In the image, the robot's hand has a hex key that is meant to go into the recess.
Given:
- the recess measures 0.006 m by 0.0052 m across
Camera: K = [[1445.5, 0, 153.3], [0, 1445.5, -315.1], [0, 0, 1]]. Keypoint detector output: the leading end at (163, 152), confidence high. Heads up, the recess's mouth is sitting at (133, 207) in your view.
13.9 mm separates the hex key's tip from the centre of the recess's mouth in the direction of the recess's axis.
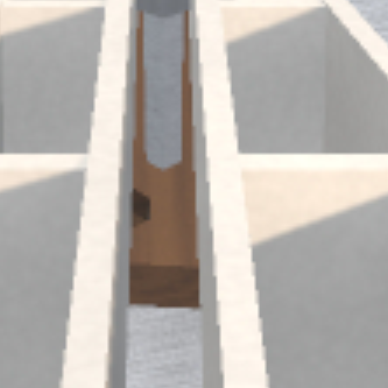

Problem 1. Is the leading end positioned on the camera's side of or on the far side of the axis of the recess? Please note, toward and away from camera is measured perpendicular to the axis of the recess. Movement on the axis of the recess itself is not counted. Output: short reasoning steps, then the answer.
Leading end at (163, 152), recess at (133, 207)
Gap along the axis ≈ 13.9 mm
Pushed straight in, it lands at (152, 199)
Its miss has a component of 12.5 px away from the camera
Scale that way ≈ 6.49 px/mm
Offset = 12.5 / 6.49 = 1.9 mm
Answer: Far side

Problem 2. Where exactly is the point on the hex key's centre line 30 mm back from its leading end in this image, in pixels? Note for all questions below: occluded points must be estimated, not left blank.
(163, 31)

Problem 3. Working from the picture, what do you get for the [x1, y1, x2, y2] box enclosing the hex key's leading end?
[146, 135, 181, 170]

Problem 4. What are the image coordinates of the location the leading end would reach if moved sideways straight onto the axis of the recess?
(143, 160)

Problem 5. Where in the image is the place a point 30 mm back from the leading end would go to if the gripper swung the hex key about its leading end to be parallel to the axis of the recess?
(191, 32)
